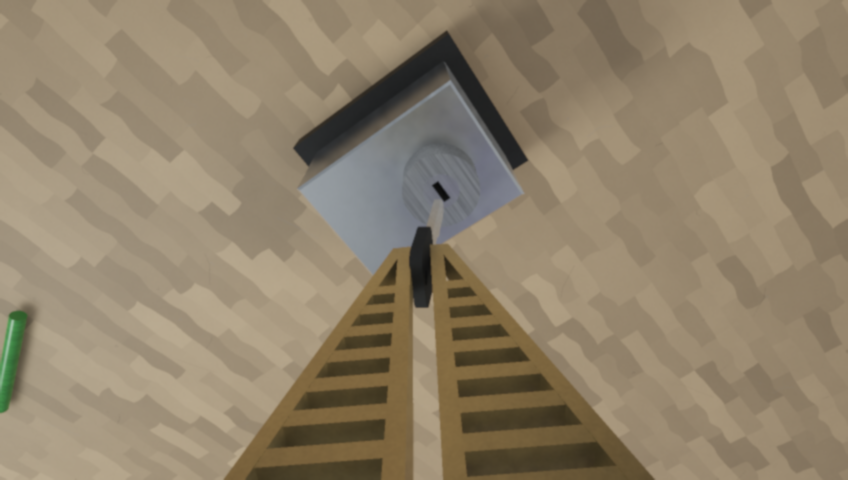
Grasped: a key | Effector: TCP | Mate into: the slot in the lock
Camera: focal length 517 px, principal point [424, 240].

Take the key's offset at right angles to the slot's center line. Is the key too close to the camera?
Yes.

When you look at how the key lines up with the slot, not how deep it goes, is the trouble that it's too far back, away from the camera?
No

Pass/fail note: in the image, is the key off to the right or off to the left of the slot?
Off to the left

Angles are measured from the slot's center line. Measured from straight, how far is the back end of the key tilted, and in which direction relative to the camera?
3°, away from the camera

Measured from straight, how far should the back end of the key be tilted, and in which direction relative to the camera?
3°, toward the camera

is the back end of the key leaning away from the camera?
yes

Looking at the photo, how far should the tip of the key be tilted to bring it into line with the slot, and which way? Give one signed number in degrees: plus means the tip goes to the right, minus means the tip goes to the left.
-10°

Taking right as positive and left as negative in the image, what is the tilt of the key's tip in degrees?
10°

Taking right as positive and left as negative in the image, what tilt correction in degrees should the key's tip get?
-10°

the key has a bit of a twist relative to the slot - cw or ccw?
cw
